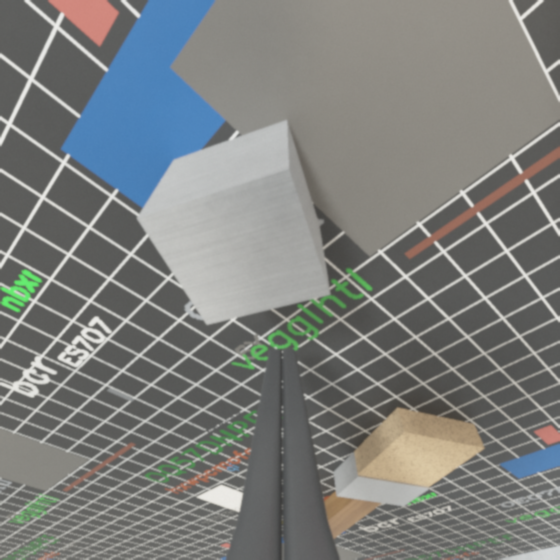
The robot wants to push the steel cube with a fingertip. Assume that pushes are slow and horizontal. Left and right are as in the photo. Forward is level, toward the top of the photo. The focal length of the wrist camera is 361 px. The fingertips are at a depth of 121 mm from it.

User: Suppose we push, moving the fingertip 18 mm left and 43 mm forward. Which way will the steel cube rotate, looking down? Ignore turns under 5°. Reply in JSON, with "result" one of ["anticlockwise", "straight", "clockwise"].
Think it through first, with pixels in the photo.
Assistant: The push goes from [282, 358] to [213, 251].
In the photo, it goes mostly up.
The center of mass is at [246, 222].
The push's line passes left of the center of mass.
Pushing up, left of the center of mass, turns it clockwise.
Answer: {"result": "clockwise"}
